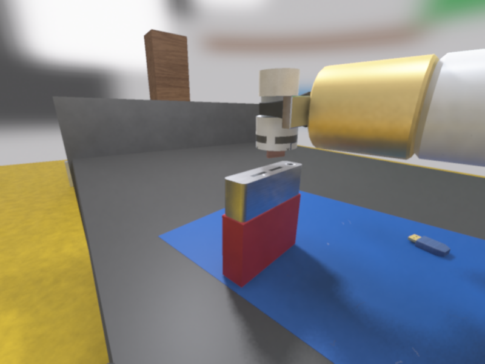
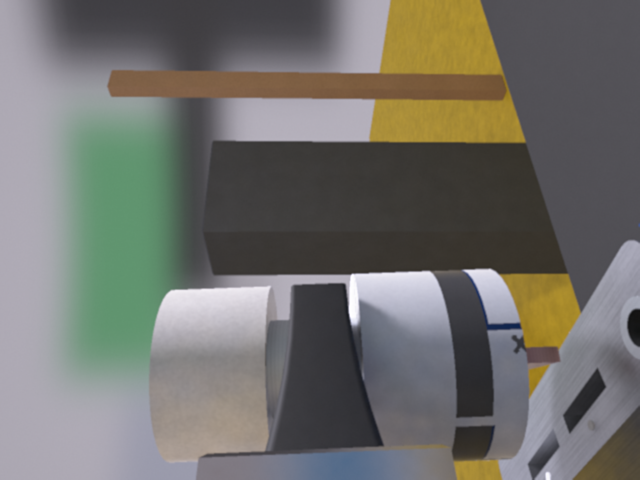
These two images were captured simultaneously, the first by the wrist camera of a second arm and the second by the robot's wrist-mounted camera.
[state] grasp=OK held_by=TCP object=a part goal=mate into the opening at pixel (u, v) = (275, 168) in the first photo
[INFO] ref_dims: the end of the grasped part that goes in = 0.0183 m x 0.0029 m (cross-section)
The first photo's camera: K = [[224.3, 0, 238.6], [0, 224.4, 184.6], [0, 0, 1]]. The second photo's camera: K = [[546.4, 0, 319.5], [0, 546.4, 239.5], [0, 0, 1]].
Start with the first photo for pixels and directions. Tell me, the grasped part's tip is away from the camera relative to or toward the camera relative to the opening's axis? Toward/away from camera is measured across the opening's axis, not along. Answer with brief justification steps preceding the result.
The first photo: tip at [275, 157], opening at [275, 168]
The second photo: tip at [541, 359], opening at [582, 402]
Let g be the gap along the axis, d the offset away from the first photo's camera, and s the offset to the right in the first photo
s ≈ -0.9 mm
In the first photo it looks 11.1 mm out along the axis: 0.97 g + 0.25 d = 11.1
In the second photo it looks -8.5 mm across the axis (down is positive): -0.87 d + 0.49 s = -8.5
Solving: g = 9.1 mm, d = 9.3 mm
So: away
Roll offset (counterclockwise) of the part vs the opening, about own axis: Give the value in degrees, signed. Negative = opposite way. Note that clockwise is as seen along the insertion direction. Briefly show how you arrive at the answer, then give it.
Across its tip, its midline runs from [267, 158] to [283, 156]
Matched to the opening, that would run from [270, 158] to [280, 155]
So it's rolled about 27° clockwise
So: -27
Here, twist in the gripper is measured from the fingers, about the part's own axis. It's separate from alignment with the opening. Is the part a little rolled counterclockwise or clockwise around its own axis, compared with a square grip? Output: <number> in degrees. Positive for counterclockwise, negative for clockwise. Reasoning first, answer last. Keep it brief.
Across its tip, its midline runs from [267, 158] to [283, 156]
Square in the fingers, that would run from [270, 158] to [280, 155]
So it's rolled about 26° clockwise
So: -26
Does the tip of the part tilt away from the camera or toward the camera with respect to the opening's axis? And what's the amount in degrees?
2° away
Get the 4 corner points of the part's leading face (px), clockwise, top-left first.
[266, 157], [282, 155], [284, 156], [268, 158]
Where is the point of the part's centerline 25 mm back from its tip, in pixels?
[276, 130]
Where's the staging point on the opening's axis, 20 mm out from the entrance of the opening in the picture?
[277, 147]
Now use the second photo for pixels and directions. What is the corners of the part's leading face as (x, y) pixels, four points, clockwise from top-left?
[525, 356], [558, 346], [560, 361], [527, 369]
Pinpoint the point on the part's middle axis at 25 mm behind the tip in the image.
[417, 363]
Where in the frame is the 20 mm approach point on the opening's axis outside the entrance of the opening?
[486, 403]
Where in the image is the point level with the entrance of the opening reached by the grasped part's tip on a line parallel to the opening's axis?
[585, 358]
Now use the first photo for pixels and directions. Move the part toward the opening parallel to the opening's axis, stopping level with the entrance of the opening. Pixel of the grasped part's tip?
[275, 166]
